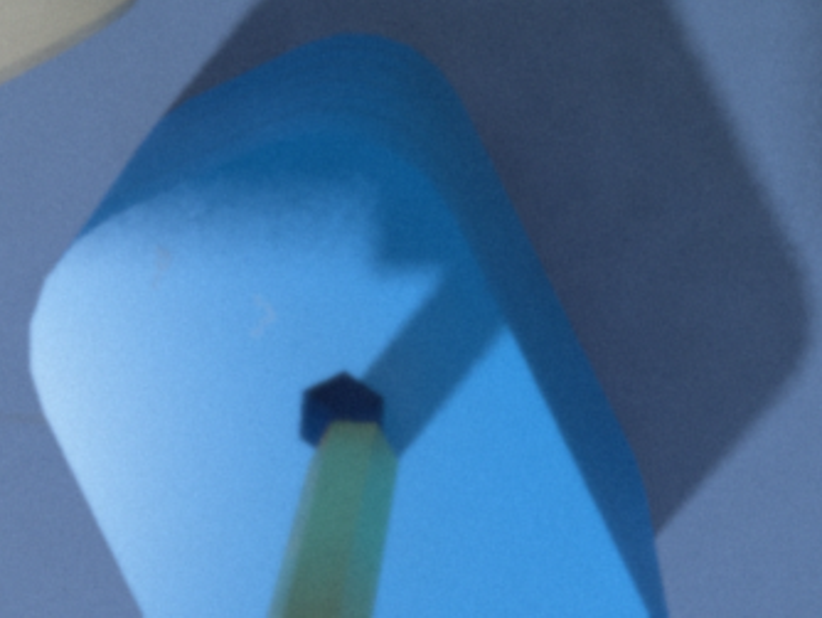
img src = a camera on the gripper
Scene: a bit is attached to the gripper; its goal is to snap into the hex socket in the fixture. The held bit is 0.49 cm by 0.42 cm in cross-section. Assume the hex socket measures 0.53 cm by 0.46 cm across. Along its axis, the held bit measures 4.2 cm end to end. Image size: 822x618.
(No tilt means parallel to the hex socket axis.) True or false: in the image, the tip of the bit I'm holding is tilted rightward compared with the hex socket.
True
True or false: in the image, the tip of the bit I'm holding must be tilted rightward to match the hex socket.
False
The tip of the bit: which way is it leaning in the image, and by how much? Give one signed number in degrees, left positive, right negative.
-2°
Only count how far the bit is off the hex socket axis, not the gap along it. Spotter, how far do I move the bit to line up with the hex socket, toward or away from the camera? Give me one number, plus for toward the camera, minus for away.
+1.4 mm
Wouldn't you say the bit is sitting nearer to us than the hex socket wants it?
No
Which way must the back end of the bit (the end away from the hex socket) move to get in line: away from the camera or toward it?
Toward it
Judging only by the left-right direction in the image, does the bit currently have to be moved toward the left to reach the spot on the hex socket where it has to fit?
Yes
